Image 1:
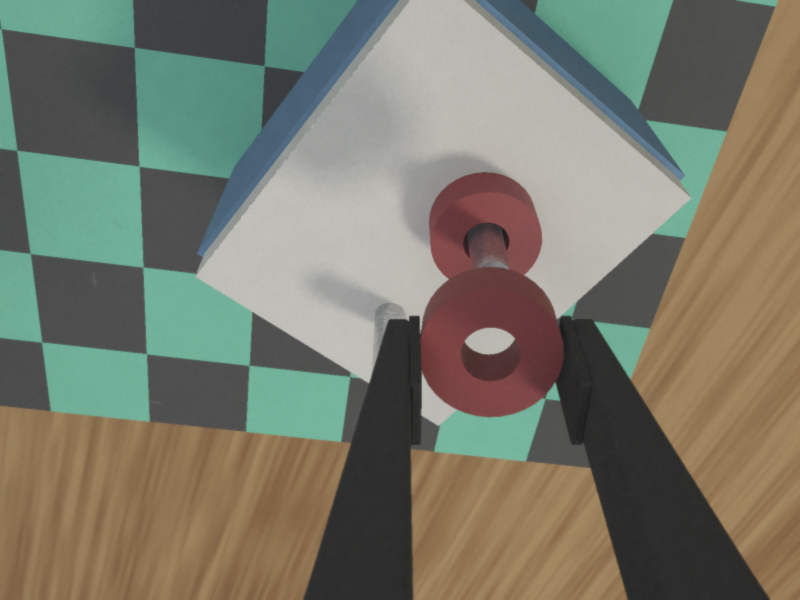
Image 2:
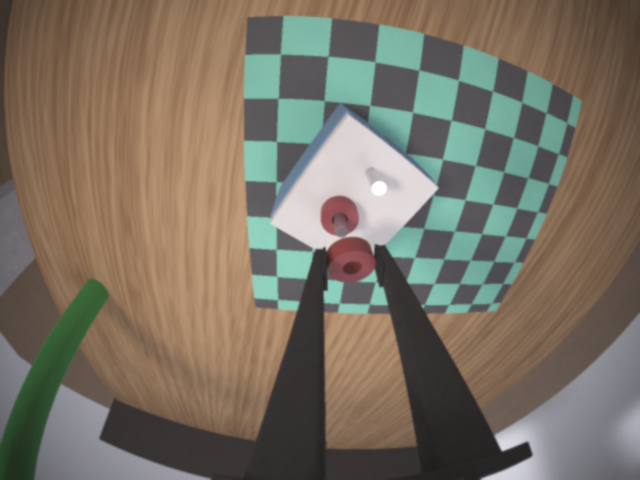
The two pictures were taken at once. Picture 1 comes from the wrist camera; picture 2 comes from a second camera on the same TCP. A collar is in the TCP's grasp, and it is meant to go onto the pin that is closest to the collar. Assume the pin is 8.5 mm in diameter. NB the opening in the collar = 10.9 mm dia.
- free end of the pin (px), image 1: (492, 278)
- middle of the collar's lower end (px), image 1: (488, 329)
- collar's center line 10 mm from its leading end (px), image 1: (490, 351)
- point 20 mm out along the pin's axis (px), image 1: (502, 331)
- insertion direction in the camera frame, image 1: [0.00, -0.55, 0.83]
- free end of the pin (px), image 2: (341, 232)
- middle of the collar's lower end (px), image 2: (348, 253)
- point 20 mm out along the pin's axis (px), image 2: (343, 250)
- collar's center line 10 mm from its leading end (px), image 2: (351, 266)
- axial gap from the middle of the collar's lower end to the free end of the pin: 21.0 mm
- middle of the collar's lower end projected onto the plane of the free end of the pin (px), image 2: (346, 233)
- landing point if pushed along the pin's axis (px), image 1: (479, 273)
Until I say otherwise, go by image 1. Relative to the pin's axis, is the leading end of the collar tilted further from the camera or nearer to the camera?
further
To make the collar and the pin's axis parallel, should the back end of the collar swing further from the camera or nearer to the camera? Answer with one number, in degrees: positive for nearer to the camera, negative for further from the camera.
-11
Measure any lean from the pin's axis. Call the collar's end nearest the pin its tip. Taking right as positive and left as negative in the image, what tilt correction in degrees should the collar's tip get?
-2°
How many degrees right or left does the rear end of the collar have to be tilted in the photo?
2° right.
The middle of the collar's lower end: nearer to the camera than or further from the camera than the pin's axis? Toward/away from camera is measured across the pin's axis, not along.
nearer
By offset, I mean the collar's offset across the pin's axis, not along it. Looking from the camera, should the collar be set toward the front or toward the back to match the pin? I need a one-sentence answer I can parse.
It should be set toward the back.
